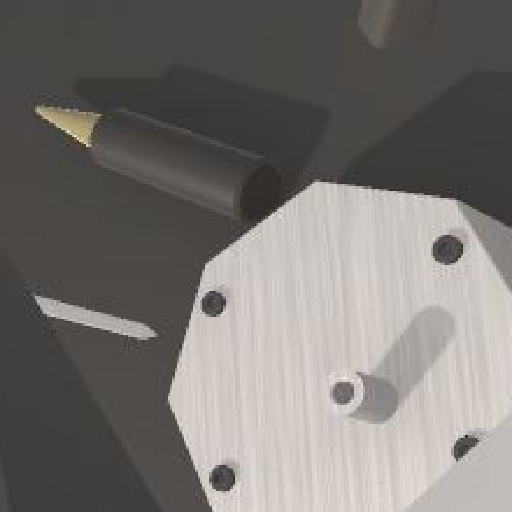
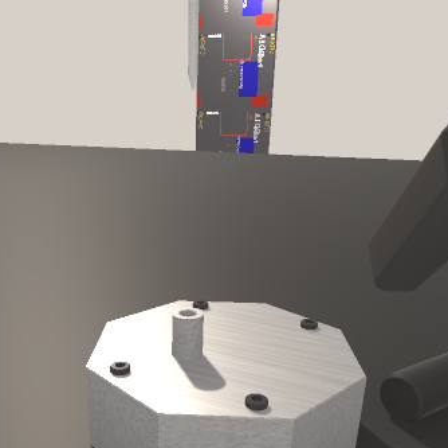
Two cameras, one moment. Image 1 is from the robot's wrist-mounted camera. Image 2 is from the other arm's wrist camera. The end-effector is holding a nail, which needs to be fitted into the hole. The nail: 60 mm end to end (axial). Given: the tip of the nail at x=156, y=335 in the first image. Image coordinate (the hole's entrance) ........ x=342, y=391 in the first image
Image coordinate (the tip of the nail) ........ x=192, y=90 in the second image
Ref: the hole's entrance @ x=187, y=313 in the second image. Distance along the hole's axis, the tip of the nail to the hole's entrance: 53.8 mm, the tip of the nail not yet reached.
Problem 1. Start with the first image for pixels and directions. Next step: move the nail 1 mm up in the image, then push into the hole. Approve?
Not yet. That move goes the wrong way. Move the nail 1 mm down in the image. Then guide it straight in.
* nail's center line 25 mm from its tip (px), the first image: x=40, y=304
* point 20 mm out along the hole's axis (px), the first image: x=279, y=374
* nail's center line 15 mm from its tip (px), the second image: x=193, y=13
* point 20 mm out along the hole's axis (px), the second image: x=189, y=238
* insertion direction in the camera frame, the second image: [-0.01, 0.92, 0.39]
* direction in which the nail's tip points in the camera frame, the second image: [0.00, 0.92, 0.38]
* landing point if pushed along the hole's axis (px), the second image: x=189, y=314
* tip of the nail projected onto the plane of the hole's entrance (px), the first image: x=346, y=387
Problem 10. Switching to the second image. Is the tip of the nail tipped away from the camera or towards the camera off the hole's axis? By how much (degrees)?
towards, 0.2 degrees
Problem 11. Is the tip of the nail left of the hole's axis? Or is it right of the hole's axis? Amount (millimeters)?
0 mm
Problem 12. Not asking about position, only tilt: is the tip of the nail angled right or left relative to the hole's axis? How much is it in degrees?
right, 0.2 degrees
